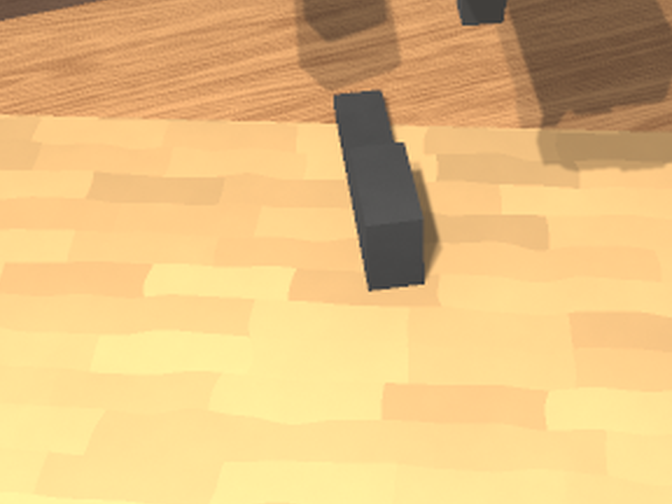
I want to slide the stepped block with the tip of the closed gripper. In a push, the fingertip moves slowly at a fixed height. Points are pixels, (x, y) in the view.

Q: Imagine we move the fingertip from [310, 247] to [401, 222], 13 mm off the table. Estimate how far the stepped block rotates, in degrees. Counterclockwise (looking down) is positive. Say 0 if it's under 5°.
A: 21
